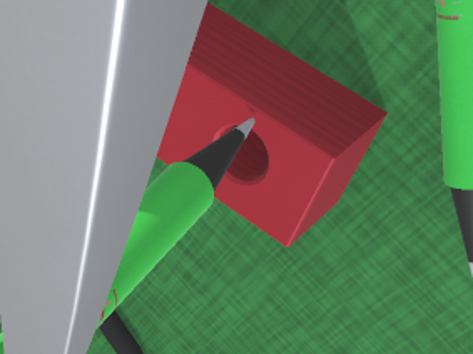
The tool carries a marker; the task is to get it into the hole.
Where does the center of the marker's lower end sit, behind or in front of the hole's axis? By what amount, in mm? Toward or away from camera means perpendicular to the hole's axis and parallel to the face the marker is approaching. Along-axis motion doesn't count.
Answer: 10 mm in front
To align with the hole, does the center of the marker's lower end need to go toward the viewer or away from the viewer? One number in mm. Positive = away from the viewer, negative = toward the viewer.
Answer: 10
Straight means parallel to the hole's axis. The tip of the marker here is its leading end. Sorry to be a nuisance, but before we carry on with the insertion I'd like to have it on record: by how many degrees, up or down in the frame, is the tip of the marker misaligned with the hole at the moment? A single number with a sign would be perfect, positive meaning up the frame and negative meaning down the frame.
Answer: +6°
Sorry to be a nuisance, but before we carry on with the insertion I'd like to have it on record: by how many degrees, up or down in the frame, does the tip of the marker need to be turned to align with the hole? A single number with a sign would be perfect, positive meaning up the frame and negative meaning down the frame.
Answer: -6°
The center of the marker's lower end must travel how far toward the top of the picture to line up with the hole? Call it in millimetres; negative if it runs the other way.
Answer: -5
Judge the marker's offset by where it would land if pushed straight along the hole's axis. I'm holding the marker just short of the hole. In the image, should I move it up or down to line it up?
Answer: down
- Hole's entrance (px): (240, 155)
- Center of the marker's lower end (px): (252, 120)
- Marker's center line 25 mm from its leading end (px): (197, 178)
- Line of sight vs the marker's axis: 42°
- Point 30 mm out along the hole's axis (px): (167, 211)
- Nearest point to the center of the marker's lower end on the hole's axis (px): (237, 157)
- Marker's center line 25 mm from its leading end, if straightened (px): (190, 167)
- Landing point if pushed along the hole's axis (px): (255, 118)
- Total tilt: 7°
